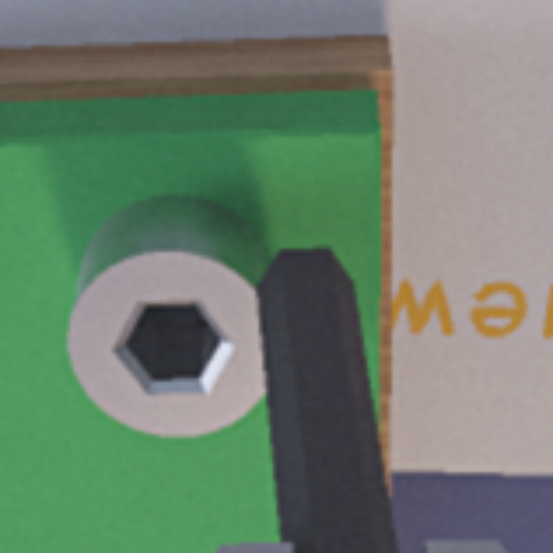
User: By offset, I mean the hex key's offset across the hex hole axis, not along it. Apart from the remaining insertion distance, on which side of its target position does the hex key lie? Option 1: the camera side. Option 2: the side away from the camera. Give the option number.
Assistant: 1
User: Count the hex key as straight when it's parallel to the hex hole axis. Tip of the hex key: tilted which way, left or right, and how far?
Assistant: 5° to the left
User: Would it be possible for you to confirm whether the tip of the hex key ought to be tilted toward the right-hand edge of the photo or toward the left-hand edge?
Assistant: It ought to be tilted toward the right-hand edge.
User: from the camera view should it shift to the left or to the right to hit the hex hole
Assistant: to the left
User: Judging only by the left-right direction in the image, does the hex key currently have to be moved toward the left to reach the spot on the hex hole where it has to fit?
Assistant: Yes
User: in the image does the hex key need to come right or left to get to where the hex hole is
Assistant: left
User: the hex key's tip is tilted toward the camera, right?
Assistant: yes
